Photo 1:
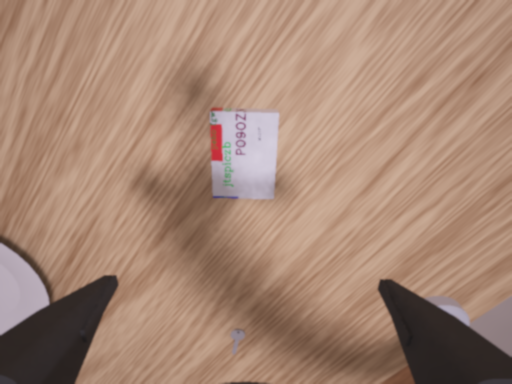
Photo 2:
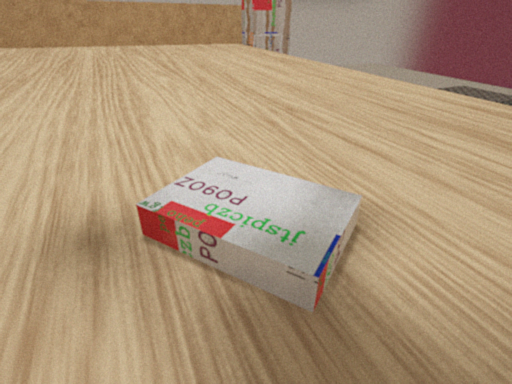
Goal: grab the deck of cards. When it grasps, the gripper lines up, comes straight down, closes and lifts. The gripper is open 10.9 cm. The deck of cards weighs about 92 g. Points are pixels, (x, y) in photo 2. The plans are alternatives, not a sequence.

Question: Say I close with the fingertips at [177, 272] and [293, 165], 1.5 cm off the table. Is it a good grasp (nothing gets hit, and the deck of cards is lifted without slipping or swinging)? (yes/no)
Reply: yes

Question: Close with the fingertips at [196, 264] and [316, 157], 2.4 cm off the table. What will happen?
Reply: The fingers miss it, and close on air.

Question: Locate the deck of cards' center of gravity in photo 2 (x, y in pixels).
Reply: [252, 215]
